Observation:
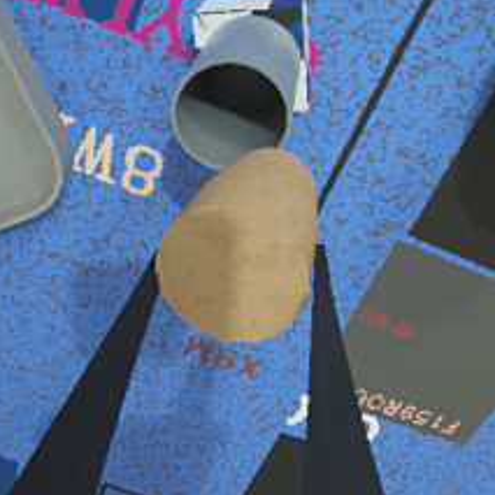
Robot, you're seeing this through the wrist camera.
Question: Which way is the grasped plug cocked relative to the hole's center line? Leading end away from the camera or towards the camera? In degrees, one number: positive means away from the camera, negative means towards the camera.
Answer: 3
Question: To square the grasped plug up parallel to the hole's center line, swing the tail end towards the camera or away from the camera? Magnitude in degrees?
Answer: 3° away
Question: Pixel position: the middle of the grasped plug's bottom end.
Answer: [270, 191]
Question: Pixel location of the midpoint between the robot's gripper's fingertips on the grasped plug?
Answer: [241, 250]
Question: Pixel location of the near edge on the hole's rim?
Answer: [244, 64]
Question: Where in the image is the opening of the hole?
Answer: [230, 116]
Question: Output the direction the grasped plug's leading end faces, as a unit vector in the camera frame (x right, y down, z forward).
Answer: [0.08, -0.49, 0.87]
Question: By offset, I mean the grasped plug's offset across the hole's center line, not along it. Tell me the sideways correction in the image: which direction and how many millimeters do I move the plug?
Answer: Left, 15.8 mm
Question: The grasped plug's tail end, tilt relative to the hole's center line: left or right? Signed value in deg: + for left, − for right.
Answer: 7
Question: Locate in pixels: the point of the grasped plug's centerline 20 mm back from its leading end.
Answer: [255, 223]
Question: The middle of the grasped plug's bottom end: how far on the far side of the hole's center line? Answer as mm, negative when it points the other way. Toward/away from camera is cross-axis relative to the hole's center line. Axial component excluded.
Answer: 10.1
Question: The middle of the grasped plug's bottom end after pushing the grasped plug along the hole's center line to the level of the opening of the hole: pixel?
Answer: [275, 161]
